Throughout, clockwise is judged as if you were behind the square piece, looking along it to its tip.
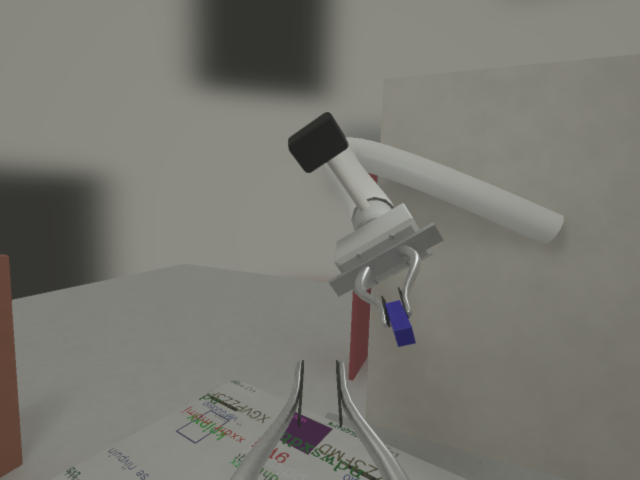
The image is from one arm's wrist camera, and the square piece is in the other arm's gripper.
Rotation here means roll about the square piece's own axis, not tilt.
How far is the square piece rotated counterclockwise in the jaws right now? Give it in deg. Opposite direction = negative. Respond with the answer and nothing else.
17
